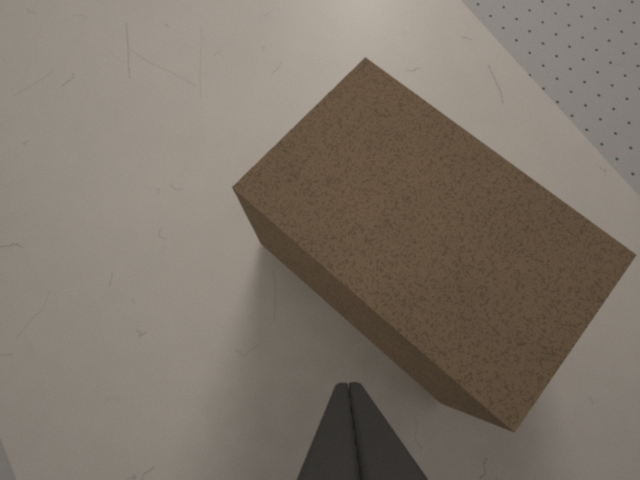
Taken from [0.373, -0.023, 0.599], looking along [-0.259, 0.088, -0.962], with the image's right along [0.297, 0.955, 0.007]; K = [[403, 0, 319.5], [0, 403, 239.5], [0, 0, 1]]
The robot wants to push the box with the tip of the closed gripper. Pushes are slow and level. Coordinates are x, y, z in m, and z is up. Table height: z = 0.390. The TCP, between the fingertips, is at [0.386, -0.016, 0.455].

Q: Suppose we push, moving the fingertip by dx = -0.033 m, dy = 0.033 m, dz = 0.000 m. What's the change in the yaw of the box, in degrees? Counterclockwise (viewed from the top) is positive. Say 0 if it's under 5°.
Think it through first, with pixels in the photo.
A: The push goes from [347, 386] to [404, 265].
In the photo, it goes mostly up.
The center of mass is at [406, 248]. Projected to the push's height, it's at [422, 229].
The push's line passes through the center of mass.
Pushing up, through the center of mass, slides it with almost no turn.
Answer: 0
